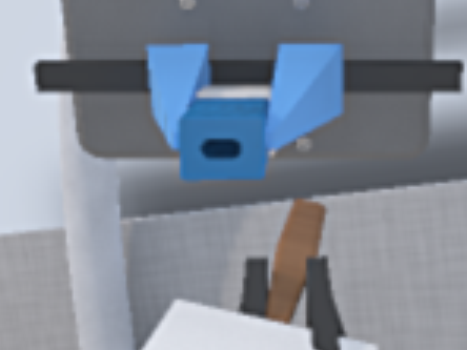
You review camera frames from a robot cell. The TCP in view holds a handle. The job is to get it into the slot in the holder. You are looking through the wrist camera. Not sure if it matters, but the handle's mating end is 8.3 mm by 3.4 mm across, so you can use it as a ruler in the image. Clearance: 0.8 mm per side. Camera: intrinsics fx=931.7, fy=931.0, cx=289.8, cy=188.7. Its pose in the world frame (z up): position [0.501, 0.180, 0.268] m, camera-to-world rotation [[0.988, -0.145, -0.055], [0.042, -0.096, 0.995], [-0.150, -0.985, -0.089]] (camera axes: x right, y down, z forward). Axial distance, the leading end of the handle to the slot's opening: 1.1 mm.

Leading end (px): (310, 204)
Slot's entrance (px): (221, 148)
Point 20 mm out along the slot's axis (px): (212, 165)
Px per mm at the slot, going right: 4.1
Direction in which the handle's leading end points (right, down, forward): [0.08, -0.18, 0.98]
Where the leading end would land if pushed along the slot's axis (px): (310, 203)
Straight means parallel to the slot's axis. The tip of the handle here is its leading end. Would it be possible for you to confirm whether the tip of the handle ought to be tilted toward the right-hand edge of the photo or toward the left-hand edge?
It ought to be tilted toward the left-hand edge.
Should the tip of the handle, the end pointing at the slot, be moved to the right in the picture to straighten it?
No
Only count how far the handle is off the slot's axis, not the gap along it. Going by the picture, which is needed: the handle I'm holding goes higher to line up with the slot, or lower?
higher
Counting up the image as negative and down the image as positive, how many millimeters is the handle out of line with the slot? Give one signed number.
+13.6 mm
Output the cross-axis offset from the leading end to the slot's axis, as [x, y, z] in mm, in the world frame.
[-19.2, -2.2, 16.6]
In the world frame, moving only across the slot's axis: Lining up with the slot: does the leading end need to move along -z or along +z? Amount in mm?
16.6 mm +z
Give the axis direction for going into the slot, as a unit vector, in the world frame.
[0.00, 0.99, 0.13]
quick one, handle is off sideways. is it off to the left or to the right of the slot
to the right
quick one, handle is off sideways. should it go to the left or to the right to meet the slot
to the left
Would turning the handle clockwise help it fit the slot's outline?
No.
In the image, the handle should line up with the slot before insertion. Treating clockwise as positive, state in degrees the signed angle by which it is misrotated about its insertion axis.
+13°
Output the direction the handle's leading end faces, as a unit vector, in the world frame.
[0.05, 1.00, 0.08]
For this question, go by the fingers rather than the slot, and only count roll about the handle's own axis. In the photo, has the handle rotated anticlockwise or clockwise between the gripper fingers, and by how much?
It has rotated 13° clockwise between the fingers.
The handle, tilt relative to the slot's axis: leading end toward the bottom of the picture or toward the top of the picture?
Down
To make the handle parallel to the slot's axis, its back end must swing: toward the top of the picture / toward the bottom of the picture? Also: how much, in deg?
3° down
